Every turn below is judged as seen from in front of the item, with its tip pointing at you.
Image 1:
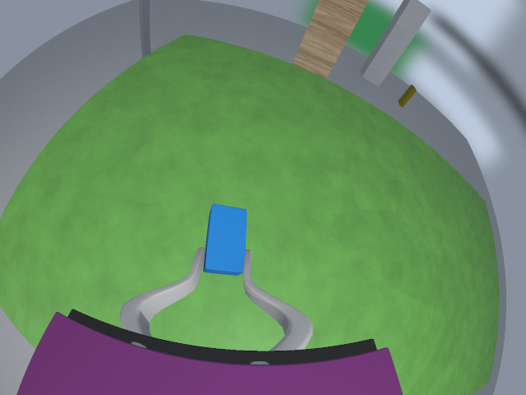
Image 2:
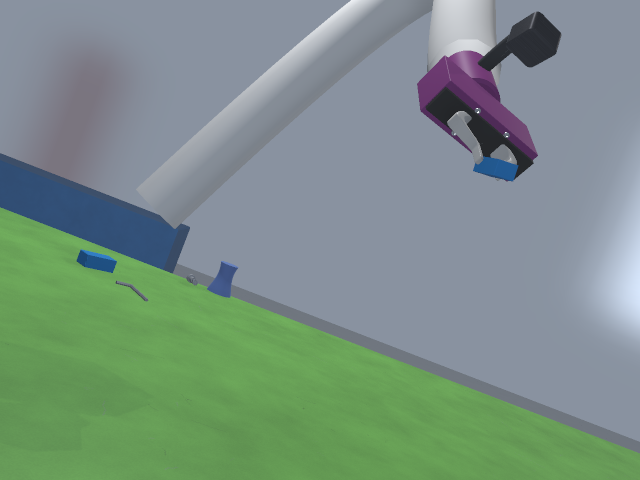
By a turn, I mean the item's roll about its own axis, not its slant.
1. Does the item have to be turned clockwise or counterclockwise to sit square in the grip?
Clockwise

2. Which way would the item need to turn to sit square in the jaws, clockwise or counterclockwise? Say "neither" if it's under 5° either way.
Clockwise
